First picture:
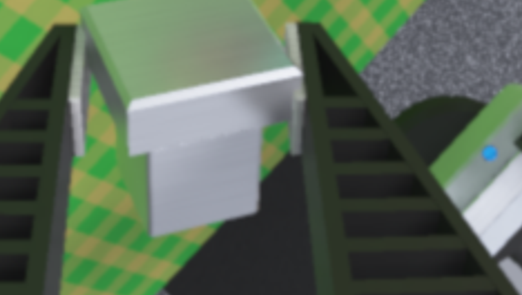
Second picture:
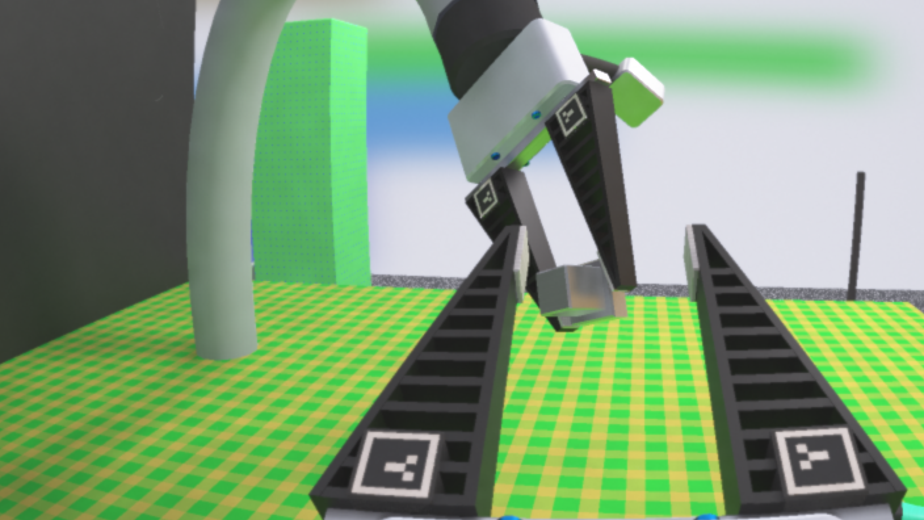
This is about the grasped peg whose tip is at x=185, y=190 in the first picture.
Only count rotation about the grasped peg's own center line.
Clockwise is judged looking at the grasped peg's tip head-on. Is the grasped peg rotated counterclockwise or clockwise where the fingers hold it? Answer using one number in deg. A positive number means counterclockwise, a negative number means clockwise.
-19
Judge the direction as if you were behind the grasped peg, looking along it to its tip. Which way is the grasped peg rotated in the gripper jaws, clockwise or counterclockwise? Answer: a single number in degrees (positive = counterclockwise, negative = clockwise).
19
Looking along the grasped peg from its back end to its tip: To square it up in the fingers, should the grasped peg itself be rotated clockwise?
yes
